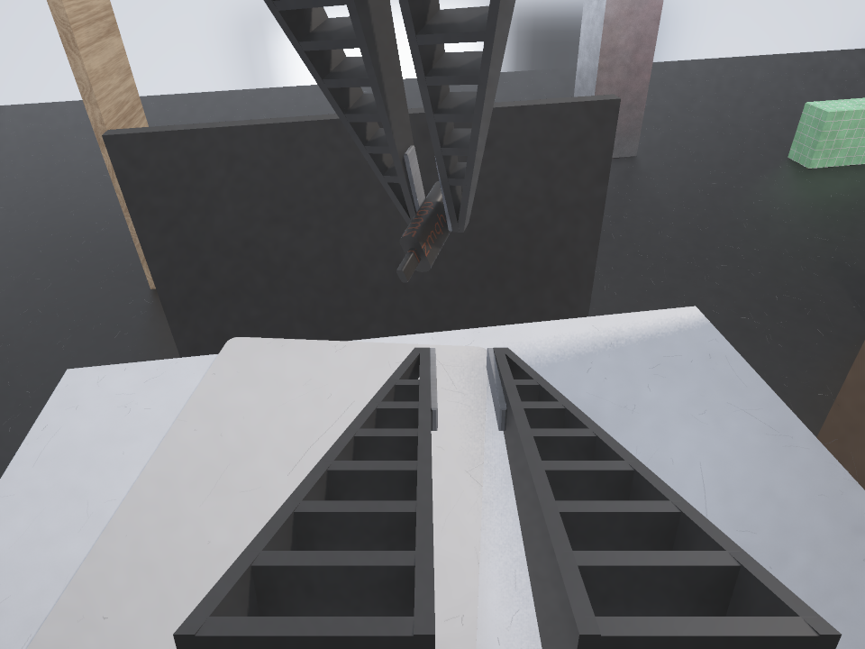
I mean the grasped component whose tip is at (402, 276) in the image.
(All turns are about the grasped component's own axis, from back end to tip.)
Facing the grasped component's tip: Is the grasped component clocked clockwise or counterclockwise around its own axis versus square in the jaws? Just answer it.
Counterclockwise
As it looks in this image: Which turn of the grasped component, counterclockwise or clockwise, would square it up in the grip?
Clockwise
